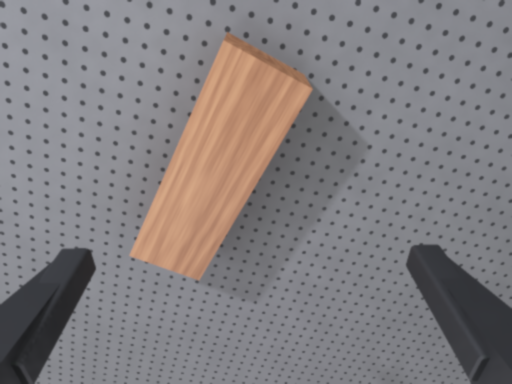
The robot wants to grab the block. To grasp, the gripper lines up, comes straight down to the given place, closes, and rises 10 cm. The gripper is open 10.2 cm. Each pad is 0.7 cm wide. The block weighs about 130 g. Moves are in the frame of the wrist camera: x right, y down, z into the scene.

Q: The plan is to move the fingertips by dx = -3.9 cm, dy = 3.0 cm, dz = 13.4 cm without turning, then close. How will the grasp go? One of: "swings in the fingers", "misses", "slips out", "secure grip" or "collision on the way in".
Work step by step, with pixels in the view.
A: Open fingertips: (126, 265) and (271, 264)
Their height above the table: 1.4 cm
Way in: clear.
The fingers overlap it by 1.6 cm from their tips.
They meet a corner or a slope.
That's too steep for friction to hold.
Answer: slips out

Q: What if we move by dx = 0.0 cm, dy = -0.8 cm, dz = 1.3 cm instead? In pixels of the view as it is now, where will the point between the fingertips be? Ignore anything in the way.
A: (251, 228)

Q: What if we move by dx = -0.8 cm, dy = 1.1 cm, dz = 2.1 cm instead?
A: (232, 276)

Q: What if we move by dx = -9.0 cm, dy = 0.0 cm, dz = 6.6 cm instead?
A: (77, 233)

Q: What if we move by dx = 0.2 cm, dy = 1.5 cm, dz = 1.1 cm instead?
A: (256, 294)

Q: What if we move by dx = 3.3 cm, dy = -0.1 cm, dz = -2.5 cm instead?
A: (379, 271)

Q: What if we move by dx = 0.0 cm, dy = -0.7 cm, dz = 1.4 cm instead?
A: (252, 230)

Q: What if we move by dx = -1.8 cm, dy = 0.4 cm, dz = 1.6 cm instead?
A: (203, 259)

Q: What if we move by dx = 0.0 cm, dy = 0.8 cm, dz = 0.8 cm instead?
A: (252, 276)
